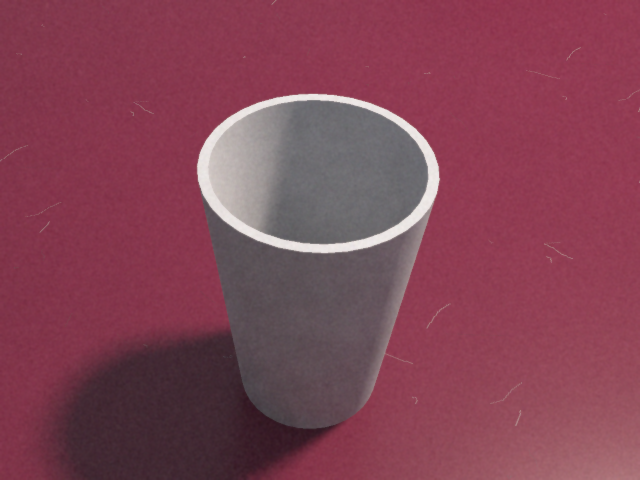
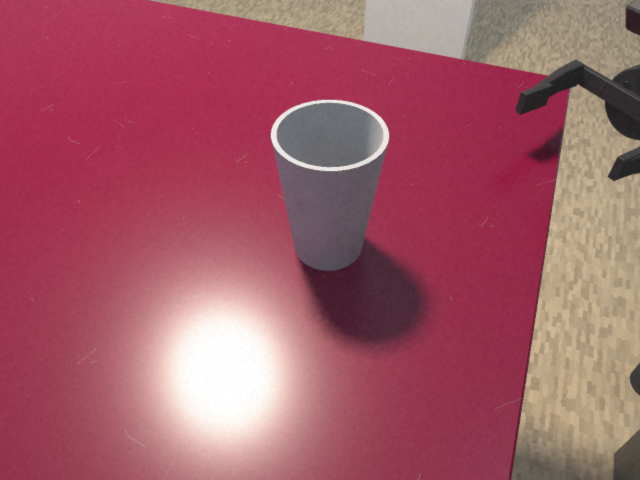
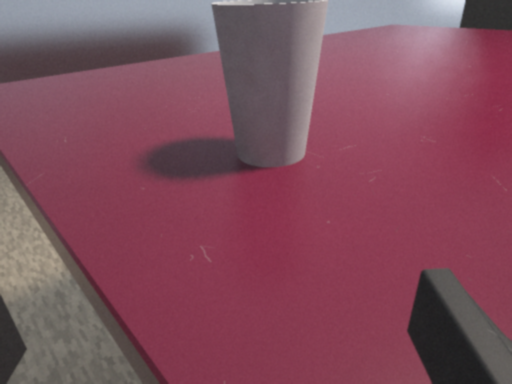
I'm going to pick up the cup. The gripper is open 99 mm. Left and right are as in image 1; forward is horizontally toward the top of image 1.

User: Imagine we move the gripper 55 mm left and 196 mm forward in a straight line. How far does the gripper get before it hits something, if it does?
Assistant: All the way
